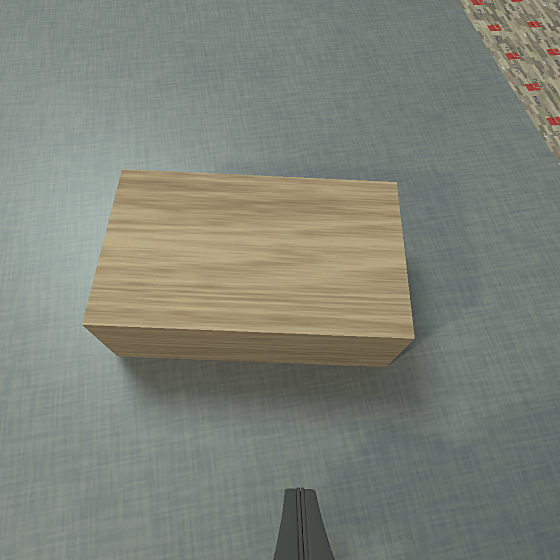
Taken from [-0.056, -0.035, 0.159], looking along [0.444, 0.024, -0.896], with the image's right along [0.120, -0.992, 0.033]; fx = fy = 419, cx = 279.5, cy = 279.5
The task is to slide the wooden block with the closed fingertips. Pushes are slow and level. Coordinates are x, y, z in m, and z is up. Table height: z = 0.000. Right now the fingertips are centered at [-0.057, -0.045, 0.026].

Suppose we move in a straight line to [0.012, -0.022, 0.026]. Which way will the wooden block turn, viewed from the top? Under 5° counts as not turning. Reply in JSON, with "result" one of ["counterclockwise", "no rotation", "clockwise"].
{"result": "no rotation"}

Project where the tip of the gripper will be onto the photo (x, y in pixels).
[253, 272]

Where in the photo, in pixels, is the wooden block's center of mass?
[256, 269]
